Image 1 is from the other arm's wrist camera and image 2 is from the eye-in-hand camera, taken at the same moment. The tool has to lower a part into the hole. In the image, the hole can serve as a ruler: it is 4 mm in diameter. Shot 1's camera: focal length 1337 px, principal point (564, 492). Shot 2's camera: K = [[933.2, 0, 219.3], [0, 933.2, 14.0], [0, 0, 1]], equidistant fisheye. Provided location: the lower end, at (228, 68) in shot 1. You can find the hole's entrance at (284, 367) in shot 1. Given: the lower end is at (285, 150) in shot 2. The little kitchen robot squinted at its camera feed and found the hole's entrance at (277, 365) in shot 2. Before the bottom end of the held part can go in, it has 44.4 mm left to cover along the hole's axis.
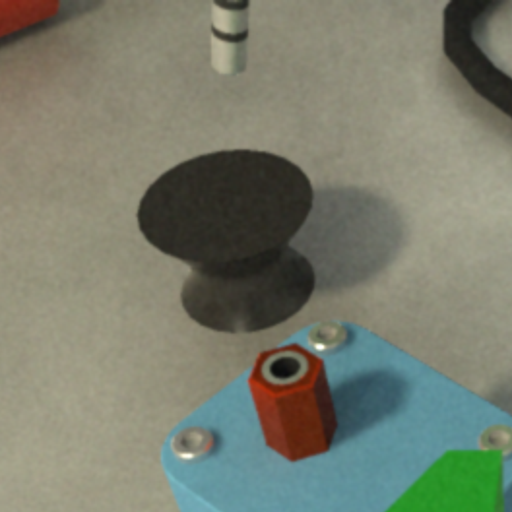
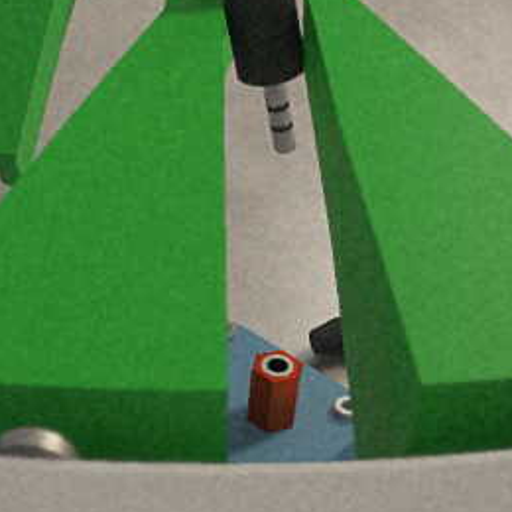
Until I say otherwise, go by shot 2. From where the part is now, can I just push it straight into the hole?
No. Swing the part's upper end 13° right and 2° farther from the camera, pivoting on its lower end. Move the part 2.4 mm right. Then slide it straight in.

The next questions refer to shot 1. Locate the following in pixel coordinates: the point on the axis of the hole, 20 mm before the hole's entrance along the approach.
(253, 248)

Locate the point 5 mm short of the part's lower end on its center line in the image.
(230, 25)

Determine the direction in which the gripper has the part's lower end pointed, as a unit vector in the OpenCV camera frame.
[-0.21, 0.63, 0.75]

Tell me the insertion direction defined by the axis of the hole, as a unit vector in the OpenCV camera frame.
[0.02, 0.62, 0.78]

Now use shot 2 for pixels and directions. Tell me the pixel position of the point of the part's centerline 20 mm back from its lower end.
(265, 33)

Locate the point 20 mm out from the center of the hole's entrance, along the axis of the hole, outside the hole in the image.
(287, 278)

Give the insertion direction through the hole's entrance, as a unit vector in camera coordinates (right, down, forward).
[-0.05, 0.93, 0.36]

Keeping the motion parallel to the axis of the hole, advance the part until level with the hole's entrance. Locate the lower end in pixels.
(264, 362)

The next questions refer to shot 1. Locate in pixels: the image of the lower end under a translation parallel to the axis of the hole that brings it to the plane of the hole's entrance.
(303, 370)
